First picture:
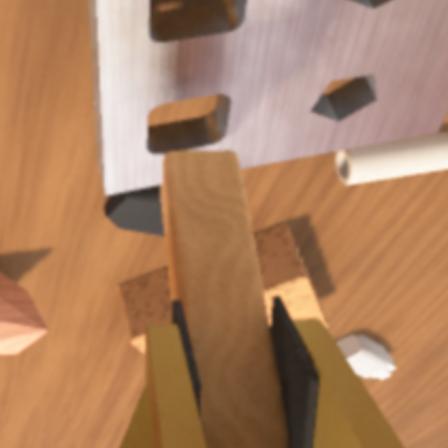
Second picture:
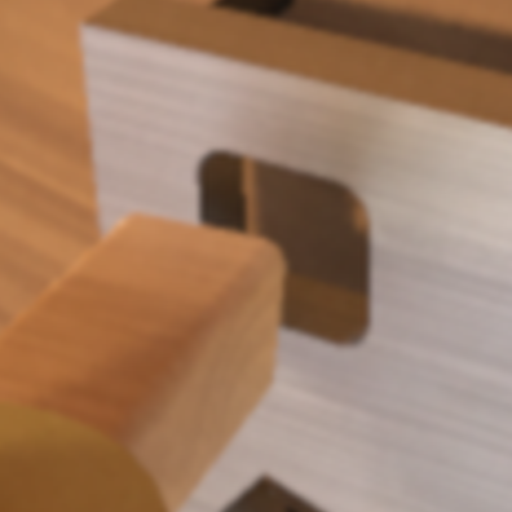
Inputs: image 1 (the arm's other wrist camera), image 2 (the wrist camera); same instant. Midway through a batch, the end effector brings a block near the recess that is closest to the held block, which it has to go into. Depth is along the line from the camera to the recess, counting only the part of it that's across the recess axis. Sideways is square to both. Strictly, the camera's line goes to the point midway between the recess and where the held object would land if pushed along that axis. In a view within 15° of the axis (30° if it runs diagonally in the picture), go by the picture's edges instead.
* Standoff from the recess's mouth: 10.8 mm
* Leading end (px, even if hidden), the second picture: (198, 302)

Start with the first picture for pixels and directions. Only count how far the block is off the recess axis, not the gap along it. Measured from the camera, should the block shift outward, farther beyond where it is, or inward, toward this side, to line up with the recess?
Inward

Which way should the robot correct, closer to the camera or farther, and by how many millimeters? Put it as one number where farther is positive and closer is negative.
-1.3 mm
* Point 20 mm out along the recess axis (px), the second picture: (151, 378)
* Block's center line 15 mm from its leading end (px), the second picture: (124, 386)
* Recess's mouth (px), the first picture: (188, 125)

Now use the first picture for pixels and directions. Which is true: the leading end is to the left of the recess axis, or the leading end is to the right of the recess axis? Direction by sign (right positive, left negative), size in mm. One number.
-1.2

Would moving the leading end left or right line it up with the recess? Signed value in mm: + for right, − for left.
1.2
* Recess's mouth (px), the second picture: (283, 249)

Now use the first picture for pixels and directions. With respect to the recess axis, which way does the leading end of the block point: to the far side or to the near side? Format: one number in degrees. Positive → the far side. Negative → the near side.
14

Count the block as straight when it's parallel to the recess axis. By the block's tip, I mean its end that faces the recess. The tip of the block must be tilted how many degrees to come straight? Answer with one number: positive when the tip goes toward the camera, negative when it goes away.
+14°
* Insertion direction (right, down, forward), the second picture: [0.63, -0.45, 0.63]
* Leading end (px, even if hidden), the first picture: (198, 175)
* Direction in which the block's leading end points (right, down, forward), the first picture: [-0.03, -0.77, 0.64]

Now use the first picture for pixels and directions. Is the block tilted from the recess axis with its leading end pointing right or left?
Right

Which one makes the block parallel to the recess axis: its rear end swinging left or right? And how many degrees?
7° right
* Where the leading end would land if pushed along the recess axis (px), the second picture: (266, 236)

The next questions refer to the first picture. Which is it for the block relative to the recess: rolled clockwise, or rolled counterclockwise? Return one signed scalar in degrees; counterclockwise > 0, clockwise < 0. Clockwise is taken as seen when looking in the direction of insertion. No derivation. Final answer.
-2
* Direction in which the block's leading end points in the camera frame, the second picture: [0.48, -0.33, 0.81]
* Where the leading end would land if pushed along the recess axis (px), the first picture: (183, 131)
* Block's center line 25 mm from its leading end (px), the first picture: (213, 279)
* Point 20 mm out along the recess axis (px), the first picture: (217, 210)

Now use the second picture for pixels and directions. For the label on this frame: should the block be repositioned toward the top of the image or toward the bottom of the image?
Bottom

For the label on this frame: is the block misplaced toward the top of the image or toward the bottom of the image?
Top

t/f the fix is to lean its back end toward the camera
false

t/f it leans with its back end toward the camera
true
